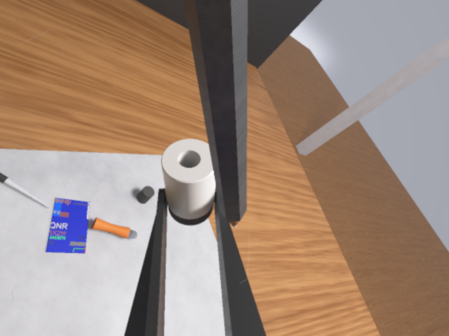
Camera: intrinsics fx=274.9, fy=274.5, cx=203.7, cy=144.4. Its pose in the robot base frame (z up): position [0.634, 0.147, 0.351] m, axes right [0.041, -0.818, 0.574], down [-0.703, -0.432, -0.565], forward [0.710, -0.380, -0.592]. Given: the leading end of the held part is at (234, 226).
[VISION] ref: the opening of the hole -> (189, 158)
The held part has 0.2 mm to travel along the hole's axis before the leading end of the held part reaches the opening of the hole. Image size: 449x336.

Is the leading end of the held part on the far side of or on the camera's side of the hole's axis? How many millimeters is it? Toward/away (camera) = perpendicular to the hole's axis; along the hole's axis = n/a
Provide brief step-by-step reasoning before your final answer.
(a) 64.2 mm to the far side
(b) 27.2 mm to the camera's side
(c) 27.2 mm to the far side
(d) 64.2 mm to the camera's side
Leading end at (234, 226), hole at (189, 158)
Gap along the axis ≈ 0.2 mm
Pushed straight in, it lands at (234, 226)
Its miss has a component of 63.7 px towards the camera
Scale that way ≈ 2.34 px/mm
Offset = 63.7 / 2.34 = 27.2 mm
So: b
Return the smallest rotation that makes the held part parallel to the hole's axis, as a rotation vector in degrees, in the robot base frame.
[8, 3, -2]
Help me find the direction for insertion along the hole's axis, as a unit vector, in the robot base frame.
[0.06, -0.55, -0.83]
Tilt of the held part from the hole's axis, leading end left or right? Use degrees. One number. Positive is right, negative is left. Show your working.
Leading end at (234, 226)
50 mm back along its center line: (225, 124)
If it were straight, that would be at (261, 112)
The difference has a component of 35.5 px left
At about 5.24 px/mm, that's 35.5 / 5.24 = 6.8 mm
Its rear end leans asin(6.8 / 50) = 8° that way, so its leading end points right
So: 8
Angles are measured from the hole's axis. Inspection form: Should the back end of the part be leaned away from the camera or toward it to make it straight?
The back end should be leaned 4° away from the camera.
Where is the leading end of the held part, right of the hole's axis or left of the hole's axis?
Right
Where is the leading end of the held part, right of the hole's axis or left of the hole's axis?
Right
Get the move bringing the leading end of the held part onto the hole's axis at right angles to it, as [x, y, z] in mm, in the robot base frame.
[27.7, 15.2, -8.1]
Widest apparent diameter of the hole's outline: 23 px
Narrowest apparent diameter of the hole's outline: 18 px
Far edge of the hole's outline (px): (190, 150)
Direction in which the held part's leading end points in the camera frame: [0.12, 0.61, 0.78]
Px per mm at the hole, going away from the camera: 2.0
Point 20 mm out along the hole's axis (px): (188, 122)
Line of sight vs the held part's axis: 22°
